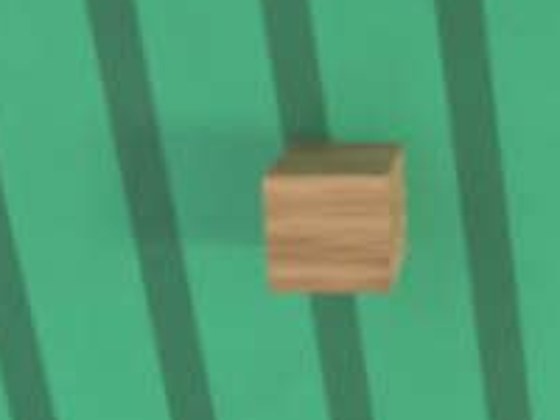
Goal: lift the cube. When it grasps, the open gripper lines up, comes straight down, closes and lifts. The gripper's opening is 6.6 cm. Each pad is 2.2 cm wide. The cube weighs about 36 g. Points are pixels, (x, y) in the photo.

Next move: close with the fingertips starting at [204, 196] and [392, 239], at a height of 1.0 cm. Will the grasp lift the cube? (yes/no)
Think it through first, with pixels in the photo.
Way in: a finger hits the cube at [389, 240].
Answer: no
